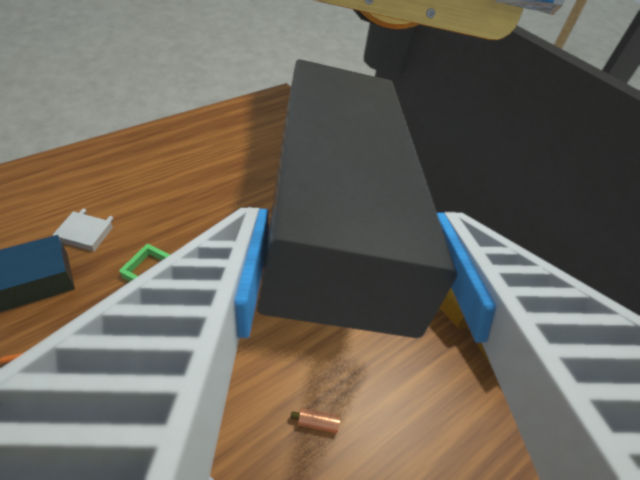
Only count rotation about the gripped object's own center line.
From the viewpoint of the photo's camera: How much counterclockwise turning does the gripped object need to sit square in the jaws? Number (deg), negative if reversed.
11
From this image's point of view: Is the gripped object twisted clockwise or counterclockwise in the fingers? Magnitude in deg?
11° clockwise
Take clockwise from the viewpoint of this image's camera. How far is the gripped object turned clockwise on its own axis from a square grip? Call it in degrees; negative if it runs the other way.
11
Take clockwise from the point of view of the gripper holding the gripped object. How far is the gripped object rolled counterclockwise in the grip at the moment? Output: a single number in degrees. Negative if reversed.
-11
